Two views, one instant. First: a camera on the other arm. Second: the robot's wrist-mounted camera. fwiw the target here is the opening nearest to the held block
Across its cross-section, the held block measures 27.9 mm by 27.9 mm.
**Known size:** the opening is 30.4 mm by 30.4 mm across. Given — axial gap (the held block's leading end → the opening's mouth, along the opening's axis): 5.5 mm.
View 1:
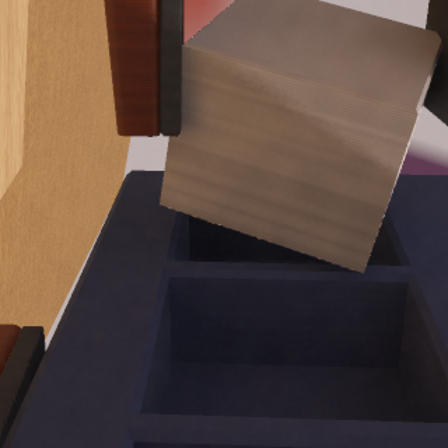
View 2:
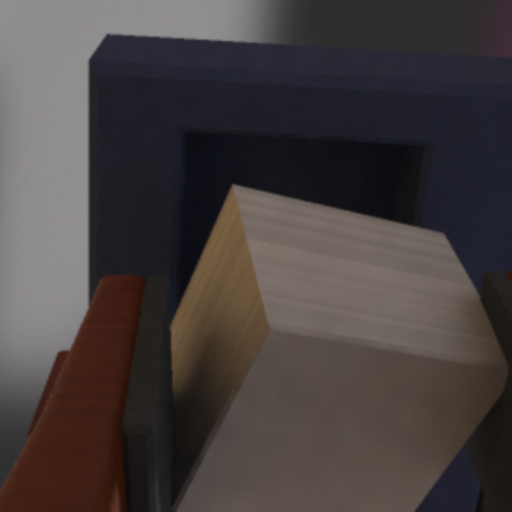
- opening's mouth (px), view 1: (283, 218)
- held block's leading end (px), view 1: (287, 191)
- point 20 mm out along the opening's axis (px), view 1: (288, 84)
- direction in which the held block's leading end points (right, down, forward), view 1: [-0.15, 0.79, 0.59]
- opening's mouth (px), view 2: (293, 250)
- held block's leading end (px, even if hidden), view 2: (295, 294)
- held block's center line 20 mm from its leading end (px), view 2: (334, 421)
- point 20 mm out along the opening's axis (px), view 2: (305, 333)
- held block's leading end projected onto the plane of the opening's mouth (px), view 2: (293, 274)
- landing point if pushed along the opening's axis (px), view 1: (285, 227)
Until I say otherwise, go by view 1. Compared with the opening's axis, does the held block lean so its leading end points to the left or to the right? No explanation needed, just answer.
left
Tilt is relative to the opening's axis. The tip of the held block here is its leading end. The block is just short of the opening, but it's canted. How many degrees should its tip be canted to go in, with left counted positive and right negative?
-10°
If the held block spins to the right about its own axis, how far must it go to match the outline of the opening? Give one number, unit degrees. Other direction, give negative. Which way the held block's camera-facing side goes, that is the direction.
16
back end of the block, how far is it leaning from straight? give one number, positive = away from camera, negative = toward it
-12°
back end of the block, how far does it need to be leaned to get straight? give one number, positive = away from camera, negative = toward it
+12°
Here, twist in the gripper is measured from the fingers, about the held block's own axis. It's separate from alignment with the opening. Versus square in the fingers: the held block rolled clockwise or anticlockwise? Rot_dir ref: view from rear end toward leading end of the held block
clockwise
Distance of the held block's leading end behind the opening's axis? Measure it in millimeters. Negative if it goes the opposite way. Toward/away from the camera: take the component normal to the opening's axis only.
-3.4
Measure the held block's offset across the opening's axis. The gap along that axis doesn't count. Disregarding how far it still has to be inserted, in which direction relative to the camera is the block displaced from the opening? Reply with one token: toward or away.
toward
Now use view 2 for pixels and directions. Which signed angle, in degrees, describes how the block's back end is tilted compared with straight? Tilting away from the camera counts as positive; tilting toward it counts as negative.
+14°
